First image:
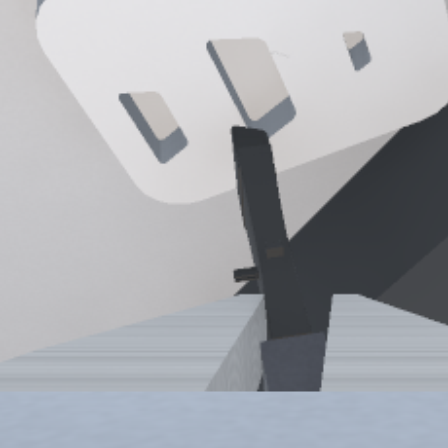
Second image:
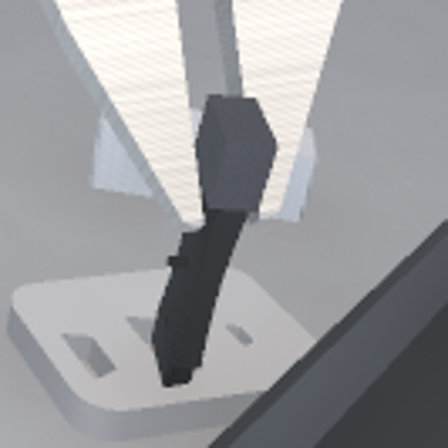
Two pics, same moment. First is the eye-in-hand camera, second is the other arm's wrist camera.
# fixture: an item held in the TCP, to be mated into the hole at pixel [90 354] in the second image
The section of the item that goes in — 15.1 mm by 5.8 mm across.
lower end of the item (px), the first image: (251, 156)
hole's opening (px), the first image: (157, 124)
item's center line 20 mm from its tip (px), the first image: (269, 249)
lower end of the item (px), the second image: (170, 363)
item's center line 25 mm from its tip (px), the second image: (201, 259)
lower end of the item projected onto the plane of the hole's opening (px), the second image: (167, 376)
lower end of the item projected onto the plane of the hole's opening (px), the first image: (248, 144)

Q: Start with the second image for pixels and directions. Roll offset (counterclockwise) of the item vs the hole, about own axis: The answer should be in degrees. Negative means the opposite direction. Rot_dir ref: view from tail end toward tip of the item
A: -17

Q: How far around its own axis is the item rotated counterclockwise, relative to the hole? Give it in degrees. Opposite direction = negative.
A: -17

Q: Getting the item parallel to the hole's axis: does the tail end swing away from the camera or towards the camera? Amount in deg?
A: 5 deg away

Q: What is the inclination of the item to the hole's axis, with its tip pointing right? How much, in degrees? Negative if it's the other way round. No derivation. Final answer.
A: -2

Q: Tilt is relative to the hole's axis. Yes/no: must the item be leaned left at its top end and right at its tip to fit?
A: yes

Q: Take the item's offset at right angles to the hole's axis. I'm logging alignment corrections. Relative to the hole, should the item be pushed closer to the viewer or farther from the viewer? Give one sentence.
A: It should be pushed farther from the viewer.

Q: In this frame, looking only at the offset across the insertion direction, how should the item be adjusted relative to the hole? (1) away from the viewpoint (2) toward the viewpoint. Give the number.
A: 1

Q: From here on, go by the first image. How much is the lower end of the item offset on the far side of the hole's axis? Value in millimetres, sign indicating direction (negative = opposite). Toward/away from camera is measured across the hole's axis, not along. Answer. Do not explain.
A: 6.0
